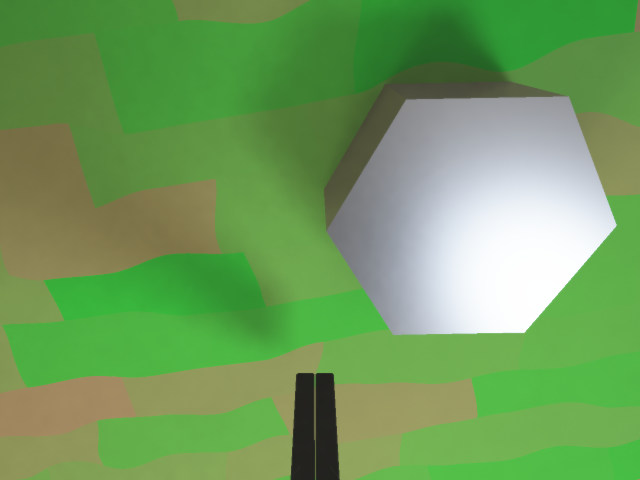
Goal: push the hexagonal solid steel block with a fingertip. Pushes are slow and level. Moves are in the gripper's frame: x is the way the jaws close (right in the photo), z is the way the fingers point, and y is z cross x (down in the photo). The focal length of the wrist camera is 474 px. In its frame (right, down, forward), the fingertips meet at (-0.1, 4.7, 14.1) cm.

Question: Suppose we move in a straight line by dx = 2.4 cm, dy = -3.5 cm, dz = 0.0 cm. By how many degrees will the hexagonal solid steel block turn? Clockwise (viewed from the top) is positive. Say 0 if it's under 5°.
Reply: 0

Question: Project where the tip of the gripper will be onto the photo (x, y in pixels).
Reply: (403, 296)

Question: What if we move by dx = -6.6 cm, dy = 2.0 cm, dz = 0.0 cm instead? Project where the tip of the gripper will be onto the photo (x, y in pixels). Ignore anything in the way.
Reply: (105, 450)

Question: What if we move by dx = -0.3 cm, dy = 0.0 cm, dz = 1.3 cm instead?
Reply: (305, 371)

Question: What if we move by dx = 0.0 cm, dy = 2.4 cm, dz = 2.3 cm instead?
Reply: (315, 405)

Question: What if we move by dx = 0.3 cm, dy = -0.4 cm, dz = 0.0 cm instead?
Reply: (324, 388)

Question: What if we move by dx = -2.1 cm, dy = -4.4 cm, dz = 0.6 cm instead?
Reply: (238, 257)

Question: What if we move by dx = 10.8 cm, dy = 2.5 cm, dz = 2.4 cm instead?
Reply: (610, 405)
